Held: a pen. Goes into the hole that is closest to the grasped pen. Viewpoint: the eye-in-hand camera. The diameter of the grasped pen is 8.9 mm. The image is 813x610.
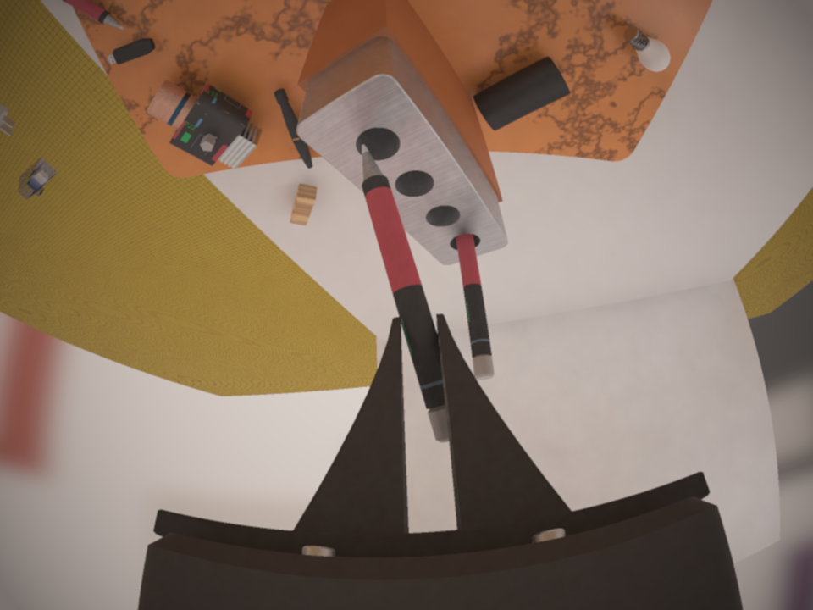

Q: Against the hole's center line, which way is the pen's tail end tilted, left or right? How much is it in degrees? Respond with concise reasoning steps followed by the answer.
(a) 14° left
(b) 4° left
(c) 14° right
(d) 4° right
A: Leading end at (363,145)
50 mm back along its center line: (402,273)
If it were straight, that would be at (361,267)
The difference has a component of 42.2 px right
At about 3.57 px/mm, that's 42.2 / 3.57 = 11.8 mm
Its tail end leans asin(11.8 / 50) = 14° that way, so its leading end points left
Final answer: c
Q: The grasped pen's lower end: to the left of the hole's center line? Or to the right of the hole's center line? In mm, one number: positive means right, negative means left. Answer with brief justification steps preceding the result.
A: Leading end at (363,145), hole at (378,144)
Gap along the axis ≈ 0.9 mm
Pushed straight in, it lands at (363,143)
Its miss has a component of 14.8 px left
Scale that way ≈ 2.84 px/mm
Offset = 14.8 / 2.84 = 5.2 mm
Final answer: -5.2
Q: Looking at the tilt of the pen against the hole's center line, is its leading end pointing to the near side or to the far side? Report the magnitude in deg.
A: 9° to the near side
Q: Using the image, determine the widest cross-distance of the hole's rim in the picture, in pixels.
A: 45
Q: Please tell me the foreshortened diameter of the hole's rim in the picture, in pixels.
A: 33
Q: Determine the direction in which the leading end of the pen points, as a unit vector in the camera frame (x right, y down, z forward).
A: [-0.28, -0.93, 0.24]
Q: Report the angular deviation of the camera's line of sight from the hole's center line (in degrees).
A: 40
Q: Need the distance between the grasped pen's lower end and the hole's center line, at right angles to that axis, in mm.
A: 5.2
